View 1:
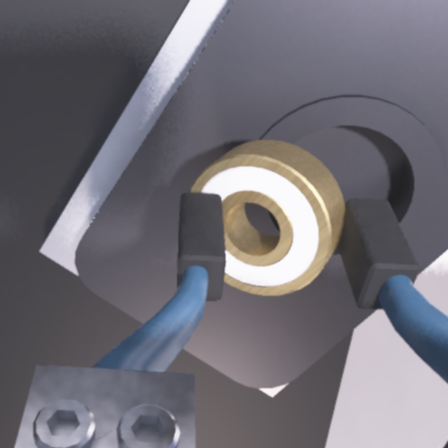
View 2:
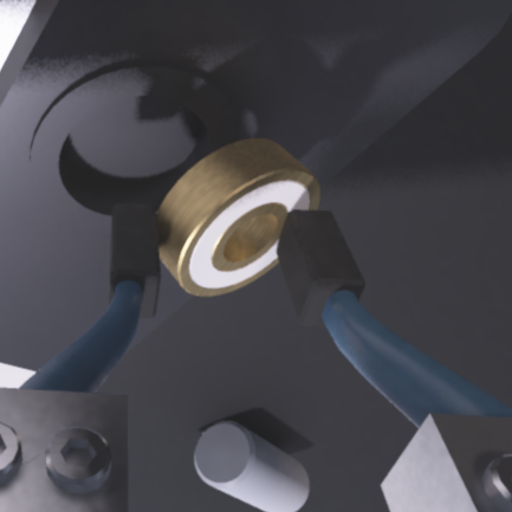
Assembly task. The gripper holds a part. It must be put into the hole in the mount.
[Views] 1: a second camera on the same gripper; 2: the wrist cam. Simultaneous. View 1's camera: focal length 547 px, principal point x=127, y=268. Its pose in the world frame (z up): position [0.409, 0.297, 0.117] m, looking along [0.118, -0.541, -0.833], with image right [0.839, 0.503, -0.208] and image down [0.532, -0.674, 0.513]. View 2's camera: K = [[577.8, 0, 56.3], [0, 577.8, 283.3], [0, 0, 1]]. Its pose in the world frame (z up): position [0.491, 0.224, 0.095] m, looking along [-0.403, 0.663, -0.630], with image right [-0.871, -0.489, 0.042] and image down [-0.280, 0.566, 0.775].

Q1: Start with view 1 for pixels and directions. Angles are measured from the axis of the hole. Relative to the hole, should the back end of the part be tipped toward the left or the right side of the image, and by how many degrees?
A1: Toward the right side, 21 degrees
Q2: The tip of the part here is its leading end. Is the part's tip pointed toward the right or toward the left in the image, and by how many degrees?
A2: Toward the right, 21°
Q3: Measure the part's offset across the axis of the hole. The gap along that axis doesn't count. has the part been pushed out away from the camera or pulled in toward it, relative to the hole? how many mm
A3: pulled in toward the camera, 4 mm
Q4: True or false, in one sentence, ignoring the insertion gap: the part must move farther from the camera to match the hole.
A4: True, it must move farther from the camera.
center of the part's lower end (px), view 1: x=270, y=211
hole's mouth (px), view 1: x=337, y=194
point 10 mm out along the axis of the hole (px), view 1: x=344, y=217
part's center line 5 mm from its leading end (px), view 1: x=259, y=222
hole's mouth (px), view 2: x=134, y=162
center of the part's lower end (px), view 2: x=220, y=207
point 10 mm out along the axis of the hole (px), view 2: x=141, y=202
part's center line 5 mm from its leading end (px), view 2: x=239, y=226
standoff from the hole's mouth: 11 mm
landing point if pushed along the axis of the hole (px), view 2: x=205, y=161
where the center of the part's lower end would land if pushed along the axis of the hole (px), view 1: x=269, y=185
